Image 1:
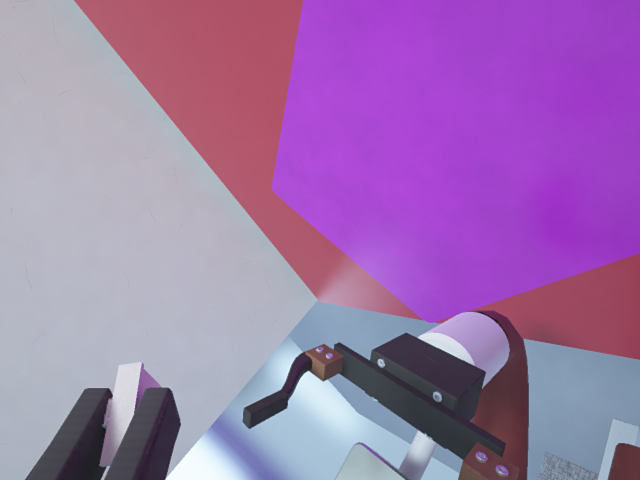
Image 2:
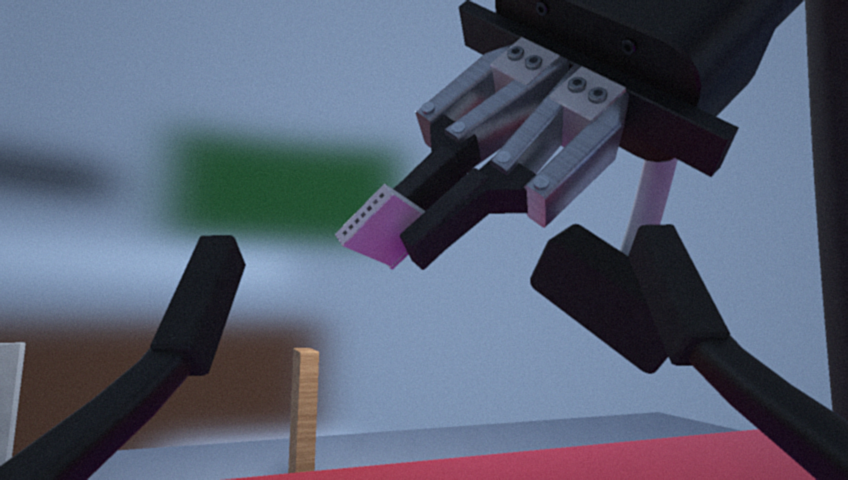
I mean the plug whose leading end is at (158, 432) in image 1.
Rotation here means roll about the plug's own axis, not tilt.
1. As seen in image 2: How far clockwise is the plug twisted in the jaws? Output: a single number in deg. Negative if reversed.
9
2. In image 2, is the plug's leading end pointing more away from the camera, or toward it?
toward
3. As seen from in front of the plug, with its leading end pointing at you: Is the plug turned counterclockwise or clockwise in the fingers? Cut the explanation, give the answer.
clockwise
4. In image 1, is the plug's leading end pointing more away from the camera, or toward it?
away
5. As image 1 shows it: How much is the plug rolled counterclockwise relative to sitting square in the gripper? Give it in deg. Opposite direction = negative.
9
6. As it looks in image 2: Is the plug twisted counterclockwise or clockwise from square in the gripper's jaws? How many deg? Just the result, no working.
clockwise, 9°
